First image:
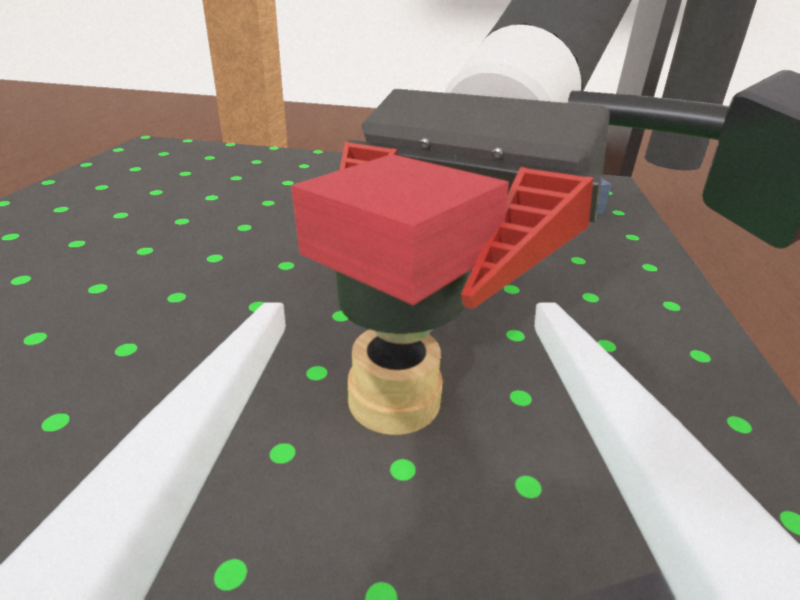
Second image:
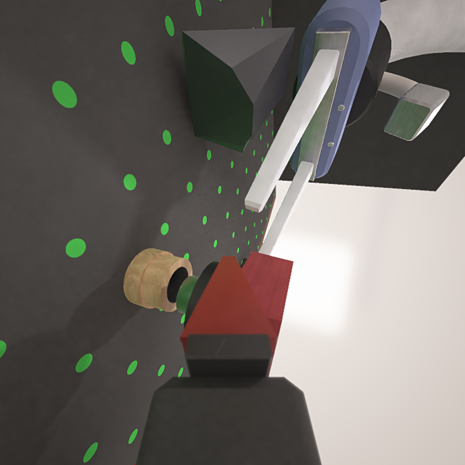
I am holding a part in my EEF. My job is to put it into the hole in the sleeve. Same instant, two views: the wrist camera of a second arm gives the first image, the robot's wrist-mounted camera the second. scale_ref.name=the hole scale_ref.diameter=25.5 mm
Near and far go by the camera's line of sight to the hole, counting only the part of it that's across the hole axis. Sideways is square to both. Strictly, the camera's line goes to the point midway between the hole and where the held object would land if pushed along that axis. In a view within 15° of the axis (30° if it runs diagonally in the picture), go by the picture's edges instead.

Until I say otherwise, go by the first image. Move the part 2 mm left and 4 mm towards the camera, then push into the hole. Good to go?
No. Swing the part's back end 3 degrees right, pivoting on its leading end. Then make that move, and guide it straight in.
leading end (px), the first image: [402, 327]
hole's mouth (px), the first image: [396, 350]
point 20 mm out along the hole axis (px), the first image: [398, 311]
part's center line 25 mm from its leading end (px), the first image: [401, 274]
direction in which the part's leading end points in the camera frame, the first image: [0.01, 0.87, 0.50]
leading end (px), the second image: [186, 293]
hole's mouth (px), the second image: [178, 284]
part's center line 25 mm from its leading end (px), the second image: [220, 304]
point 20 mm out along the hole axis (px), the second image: [203, 291]
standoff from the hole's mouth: 9 mm
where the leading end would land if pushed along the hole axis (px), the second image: [174, 289]
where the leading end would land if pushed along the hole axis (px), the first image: [401, 344]
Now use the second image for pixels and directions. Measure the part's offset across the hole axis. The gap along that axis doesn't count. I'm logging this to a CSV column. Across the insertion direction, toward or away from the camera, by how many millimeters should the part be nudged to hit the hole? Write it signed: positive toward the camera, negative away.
-3
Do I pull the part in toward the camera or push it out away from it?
Push it out away from the camera, 3 mm.
